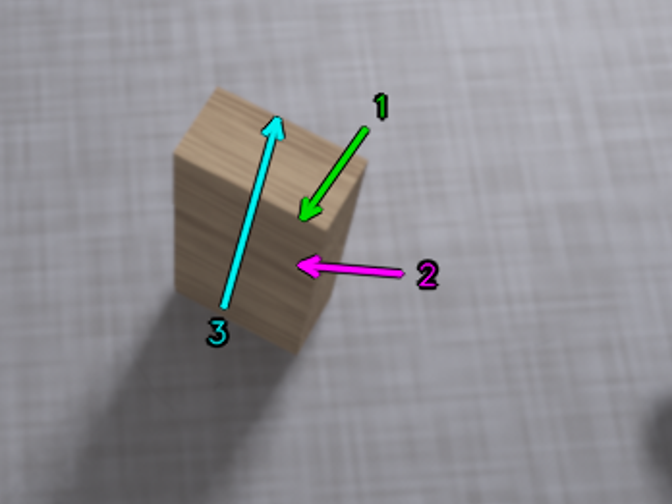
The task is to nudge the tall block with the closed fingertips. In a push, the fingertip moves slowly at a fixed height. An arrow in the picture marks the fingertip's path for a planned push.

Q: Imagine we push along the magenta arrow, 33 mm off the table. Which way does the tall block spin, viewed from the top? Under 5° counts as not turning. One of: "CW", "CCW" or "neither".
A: neither
